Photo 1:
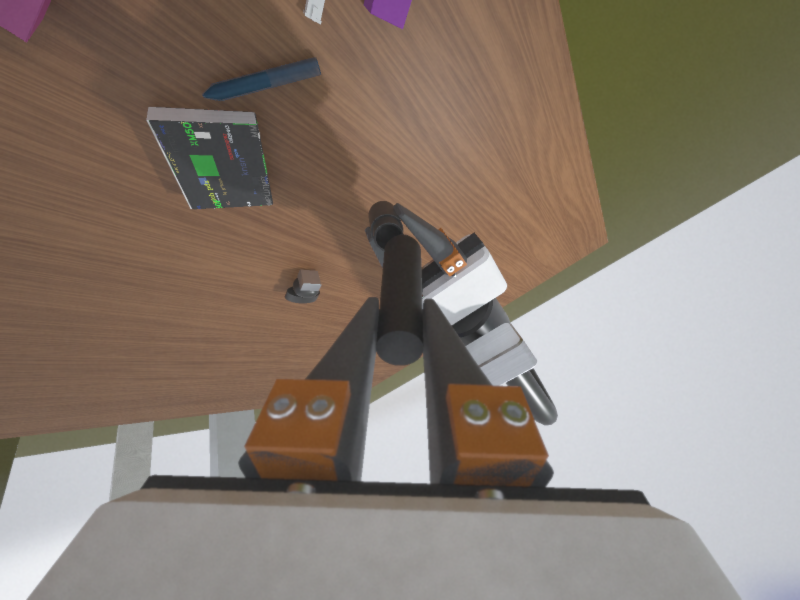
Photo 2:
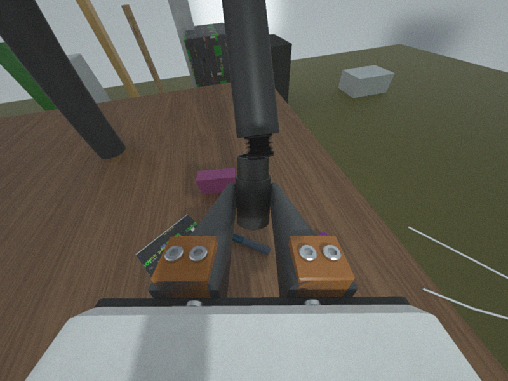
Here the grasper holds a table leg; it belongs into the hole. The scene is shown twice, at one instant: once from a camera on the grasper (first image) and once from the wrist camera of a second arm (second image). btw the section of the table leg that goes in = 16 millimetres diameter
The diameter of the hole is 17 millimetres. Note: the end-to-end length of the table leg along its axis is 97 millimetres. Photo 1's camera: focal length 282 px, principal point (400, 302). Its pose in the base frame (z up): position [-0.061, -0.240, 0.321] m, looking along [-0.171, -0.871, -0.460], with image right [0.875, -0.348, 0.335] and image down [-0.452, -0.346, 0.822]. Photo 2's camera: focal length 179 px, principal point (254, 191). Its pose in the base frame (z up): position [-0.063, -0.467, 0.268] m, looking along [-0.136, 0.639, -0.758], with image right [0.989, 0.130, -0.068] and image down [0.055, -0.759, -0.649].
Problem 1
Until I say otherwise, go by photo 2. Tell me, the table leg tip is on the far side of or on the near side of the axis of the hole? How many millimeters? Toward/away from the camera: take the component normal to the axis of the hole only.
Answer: near side, 9 mm
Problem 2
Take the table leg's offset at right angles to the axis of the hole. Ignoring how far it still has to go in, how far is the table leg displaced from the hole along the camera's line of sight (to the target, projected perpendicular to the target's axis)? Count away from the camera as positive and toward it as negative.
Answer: -9 mm
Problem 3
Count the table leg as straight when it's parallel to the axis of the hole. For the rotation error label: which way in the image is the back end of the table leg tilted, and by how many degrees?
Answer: Left, 6.9°
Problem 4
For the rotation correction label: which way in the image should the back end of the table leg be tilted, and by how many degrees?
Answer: Right, 6.9°
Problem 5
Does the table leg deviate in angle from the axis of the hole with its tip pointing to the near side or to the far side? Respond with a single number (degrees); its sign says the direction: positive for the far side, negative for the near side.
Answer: -5.4
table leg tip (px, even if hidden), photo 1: (402, 245)
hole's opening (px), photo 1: (388, 237)
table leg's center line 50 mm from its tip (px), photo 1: (401, 284)
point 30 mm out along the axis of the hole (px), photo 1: (394, 258)
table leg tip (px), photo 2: (260, 156)
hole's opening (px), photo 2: (253, 156)
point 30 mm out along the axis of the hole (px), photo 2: (252, 100)
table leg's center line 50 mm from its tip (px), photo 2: (248, 51)
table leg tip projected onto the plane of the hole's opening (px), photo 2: (260, 159)
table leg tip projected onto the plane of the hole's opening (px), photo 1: (402, 244)
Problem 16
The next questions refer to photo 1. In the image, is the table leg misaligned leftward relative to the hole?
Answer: No
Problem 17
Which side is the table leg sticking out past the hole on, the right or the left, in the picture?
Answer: right
